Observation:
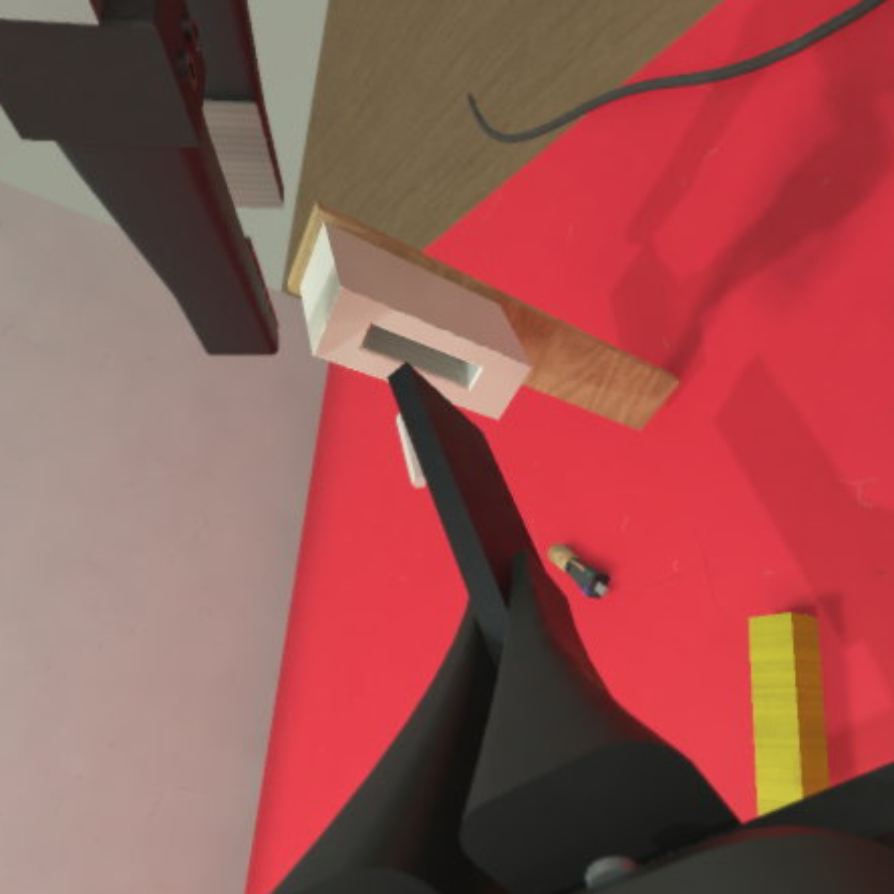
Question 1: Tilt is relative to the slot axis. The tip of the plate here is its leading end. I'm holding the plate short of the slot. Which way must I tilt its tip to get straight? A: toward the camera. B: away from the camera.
B

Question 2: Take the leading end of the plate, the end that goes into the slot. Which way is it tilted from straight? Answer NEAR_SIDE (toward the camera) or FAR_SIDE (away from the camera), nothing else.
NEAR_SIDE

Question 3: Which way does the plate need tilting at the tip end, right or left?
Right

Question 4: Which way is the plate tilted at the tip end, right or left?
Left

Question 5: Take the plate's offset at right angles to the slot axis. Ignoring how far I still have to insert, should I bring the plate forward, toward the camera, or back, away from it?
I should bring it back.

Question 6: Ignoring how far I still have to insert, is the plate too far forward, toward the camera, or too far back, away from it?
It's too far forward.

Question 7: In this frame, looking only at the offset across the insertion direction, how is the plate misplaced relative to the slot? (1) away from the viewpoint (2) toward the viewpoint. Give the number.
2

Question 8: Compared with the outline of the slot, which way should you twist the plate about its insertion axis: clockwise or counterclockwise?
Twist it counterclockwise.

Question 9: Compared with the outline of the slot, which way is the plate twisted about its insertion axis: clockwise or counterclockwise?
It's twisted clockwise.

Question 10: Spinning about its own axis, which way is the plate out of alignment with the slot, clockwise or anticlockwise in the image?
It's out clockwise.
